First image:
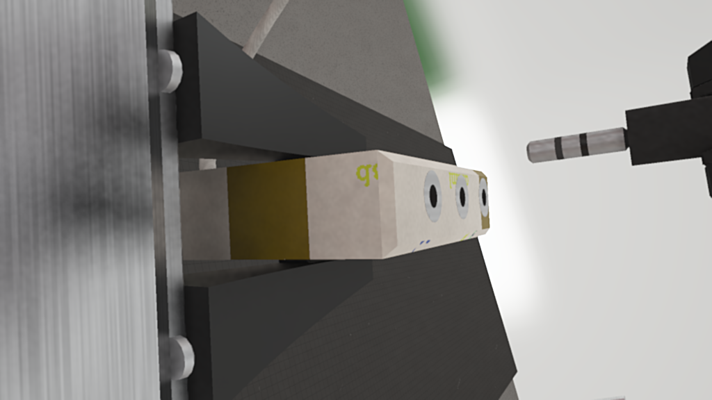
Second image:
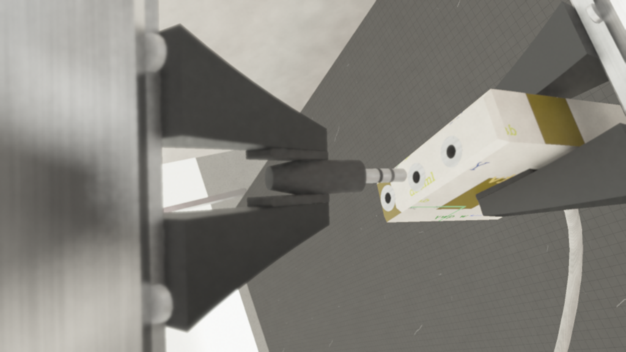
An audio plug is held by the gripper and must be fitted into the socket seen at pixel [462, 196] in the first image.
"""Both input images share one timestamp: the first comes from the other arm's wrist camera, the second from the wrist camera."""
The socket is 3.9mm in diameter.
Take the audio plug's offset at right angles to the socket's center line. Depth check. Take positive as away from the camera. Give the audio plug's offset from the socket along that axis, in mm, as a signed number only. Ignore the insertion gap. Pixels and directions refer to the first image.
-13.3
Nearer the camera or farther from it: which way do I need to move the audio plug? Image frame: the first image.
Farther from it.
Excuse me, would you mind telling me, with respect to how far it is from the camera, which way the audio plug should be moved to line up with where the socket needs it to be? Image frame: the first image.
Farther from the camera
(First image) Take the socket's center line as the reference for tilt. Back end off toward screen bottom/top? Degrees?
Toward screen top, 3°
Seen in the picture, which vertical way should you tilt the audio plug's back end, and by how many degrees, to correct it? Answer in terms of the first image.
Down, 3°
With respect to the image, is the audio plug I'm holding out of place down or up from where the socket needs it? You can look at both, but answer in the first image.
up
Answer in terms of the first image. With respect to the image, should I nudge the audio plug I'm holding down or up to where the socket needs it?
down
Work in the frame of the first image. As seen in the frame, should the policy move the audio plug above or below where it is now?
Below
